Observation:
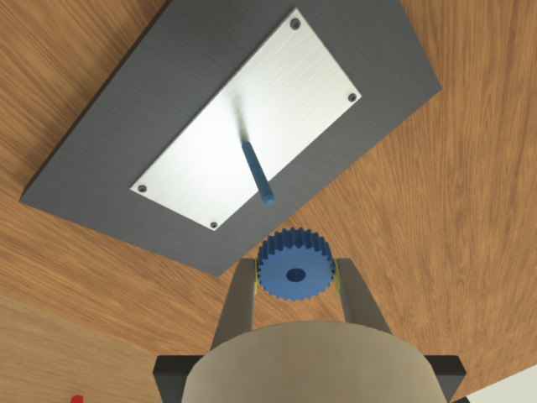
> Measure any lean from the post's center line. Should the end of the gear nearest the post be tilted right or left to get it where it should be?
left
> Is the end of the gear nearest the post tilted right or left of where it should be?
right
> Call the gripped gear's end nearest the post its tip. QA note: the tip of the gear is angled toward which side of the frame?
Right
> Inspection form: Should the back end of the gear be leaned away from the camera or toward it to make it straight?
The back end should be leaned 13.7° away from the camera.
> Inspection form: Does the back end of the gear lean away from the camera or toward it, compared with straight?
The back end leans 13.7° toward the camera.
